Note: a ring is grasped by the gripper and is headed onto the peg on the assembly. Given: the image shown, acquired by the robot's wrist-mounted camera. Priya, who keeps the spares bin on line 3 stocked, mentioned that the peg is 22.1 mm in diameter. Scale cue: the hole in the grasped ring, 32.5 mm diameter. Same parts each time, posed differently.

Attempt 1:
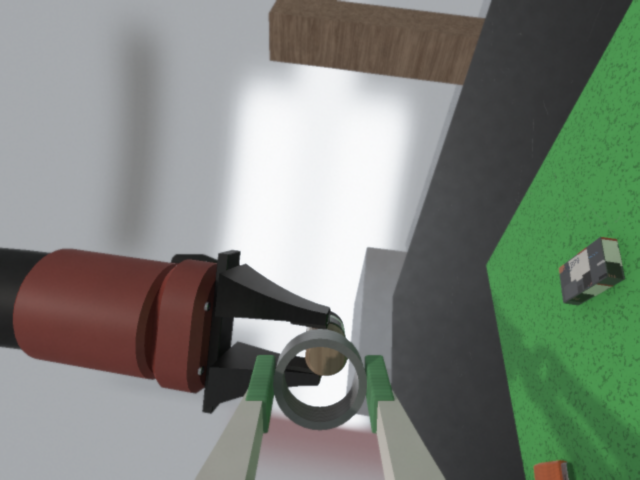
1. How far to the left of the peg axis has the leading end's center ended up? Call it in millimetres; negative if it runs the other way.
3.4

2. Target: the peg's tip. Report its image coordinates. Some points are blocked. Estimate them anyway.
[326, 356]

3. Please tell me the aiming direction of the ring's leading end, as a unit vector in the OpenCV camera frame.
[-0.01, -0.07, 1.00]

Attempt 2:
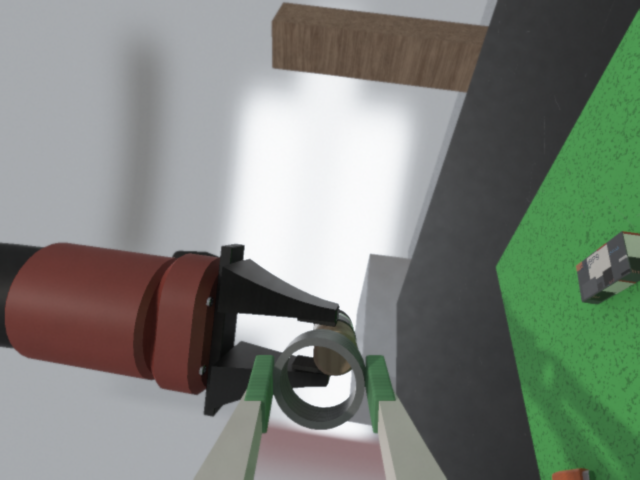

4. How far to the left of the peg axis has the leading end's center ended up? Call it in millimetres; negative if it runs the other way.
6.8

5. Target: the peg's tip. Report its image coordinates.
[336, 355]

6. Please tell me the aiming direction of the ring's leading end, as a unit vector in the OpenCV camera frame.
[0.14, -0.04, 0.99]

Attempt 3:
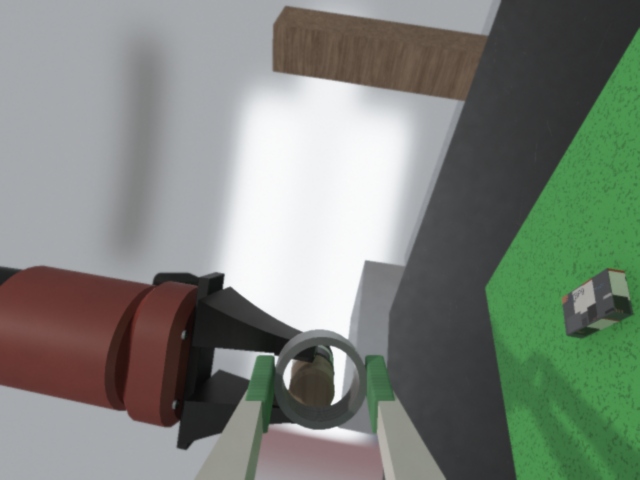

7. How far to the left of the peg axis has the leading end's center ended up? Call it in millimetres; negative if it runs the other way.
-3.0

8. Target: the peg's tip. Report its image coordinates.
[311, 393]

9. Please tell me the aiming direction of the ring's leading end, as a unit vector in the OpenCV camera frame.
[-0.07, -0.02, 1.00]
